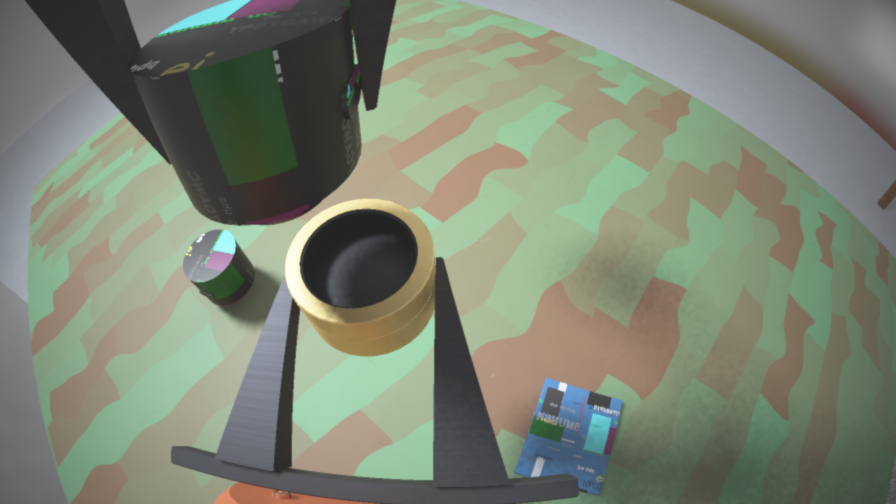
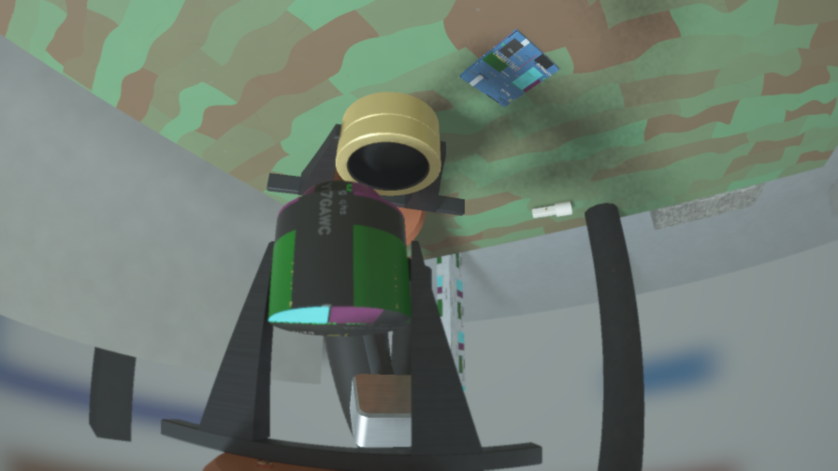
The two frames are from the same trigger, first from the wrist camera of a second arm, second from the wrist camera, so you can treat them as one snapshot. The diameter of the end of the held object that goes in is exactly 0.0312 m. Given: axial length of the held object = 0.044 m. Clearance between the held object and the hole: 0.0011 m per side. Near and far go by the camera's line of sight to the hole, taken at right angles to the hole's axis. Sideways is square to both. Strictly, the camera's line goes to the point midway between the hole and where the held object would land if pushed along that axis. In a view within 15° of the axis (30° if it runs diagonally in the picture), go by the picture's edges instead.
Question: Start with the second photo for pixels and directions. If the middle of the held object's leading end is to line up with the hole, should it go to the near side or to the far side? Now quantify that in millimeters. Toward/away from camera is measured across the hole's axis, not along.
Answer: Far side, 8 mm
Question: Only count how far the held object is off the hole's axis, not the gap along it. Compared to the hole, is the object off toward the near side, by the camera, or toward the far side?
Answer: Toward the near side, 8 mm.
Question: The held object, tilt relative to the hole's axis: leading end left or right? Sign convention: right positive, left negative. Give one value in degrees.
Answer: -4.0
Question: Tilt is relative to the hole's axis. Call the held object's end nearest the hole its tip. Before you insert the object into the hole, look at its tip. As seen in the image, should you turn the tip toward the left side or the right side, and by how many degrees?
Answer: The right side, 4.0 degrees
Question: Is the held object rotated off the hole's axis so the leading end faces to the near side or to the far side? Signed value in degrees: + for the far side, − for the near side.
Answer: 0.9
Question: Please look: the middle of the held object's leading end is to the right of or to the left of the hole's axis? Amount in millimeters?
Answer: Left, 17 mm
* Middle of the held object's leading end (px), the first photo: (279,182)
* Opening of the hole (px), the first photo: (357,253)
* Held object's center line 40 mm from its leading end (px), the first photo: (241,39)
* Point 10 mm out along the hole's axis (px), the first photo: (350,231)
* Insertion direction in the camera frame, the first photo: [0.00, 0.59, 0.81]
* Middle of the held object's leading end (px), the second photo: (341,203)
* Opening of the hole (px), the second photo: (388,168)
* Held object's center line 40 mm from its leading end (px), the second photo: (340,311)
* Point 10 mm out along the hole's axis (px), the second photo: (387,188)
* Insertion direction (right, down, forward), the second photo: [-0.01, -0.90, 0.43]
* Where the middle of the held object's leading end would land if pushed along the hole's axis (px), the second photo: (347,153)
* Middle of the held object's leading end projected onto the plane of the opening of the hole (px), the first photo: (304,237)
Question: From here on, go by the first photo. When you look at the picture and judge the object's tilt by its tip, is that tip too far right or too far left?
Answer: The tip is too far left.
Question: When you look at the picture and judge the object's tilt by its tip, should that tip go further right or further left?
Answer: The tip should go further right.
